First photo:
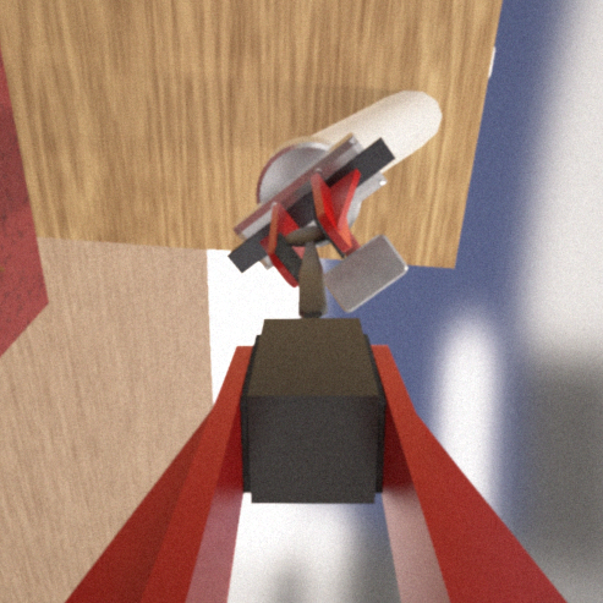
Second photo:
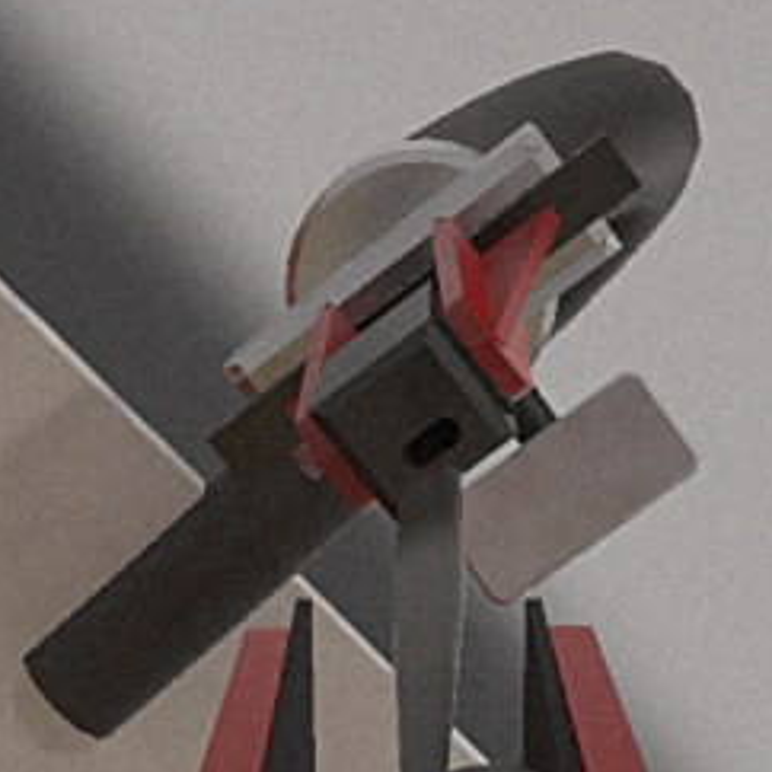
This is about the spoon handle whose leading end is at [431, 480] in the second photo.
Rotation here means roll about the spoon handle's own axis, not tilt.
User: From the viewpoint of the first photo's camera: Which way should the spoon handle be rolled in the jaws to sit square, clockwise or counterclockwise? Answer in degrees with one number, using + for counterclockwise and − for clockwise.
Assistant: +28
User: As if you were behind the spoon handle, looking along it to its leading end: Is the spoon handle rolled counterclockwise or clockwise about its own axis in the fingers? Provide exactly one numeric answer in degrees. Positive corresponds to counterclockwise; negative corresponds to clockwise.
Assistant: +28
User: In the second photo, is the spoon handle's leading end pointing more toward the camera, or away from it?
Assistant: away
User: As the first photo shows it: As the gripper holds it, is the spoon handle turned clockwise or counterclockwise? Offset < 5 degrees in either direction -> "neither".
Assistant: clockwise
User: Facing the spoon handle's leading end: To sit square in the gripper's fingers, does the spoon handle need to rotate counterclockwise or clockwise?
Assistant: counterclockwise
